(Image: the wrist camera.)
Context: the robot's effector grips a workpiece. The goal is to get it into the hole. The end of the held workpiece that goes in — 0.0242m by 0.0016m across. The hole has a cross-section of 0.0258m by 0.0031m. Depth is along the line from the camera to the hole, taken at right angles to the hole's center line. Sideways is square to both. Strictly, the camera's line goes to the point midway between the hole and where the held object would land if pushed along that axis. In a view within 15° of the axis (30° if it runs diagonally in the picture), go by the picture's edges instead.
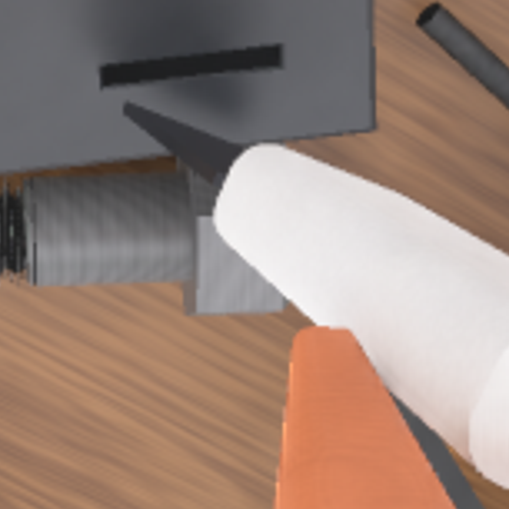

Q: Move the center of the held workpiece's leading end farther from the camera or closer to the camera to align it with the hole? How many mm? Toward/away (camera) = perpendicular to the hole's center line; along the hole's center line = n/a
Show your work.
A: Leading end at [189, 129], hole at [191, 66]
Gap along the axis ≈ 5.7 mm
Pushed straight in, it lands at [185, 114]
Its miss has a component of 42.7 px farther from the camera
Scale that way ≈ 6.46 px/mm
Offset = 42.7 / 6.46 = 6.6 mm
=> Closer, 6.6 mm
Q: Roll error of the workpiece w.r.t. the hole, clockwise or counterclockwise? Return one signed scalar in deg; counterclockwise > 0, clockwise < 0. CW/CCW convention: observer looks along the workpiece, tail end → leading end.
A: -30
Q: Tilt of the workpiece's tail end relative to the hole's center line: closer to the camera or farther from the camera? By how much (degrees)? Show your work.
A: Leading end at [189, 129]
50 mm back along its center line: [298, 206]
If it were straight, that would be at [243, 290]
The difference has a component of 56.2 px closer to the camera
At about 7.85 px/mm, that's 56.2 / 7.85 = 7.2 mm
Its tail end leans asin(7.2 / 50) = 8° that way, so its leading end points farther from the camera
=> Closer, 8°
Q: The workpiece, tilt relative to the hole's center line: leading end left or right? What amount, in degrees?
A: Left, 10°
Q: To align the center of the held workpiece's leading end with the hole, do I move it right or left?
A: Right
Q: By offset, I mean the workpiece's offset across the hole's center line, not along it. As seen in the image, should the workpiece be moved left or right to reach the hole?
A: Right
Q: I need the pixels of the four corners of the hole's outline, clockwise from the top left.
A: [101, 67], [280, 46], [281, 66], [103, 87]
